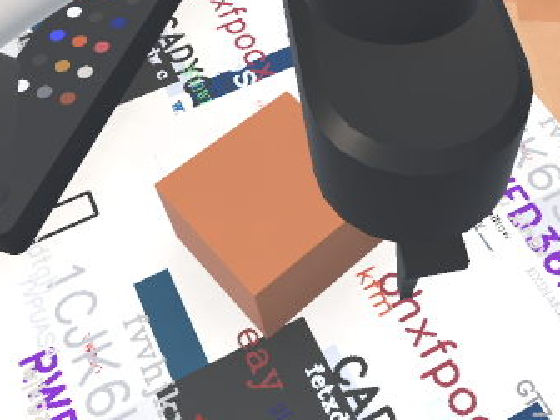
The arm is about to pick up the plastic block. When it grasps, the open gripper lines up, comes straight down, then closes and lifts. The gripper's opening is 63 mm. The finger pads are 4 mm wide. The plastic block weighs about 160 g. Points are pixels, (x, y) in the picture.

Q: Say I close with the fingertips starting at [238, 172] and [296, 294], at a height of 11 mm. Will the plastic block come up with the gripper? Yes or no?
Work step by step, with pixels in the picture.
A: Way in: a finger hits the plastic block at [286, 261].
Answer: No
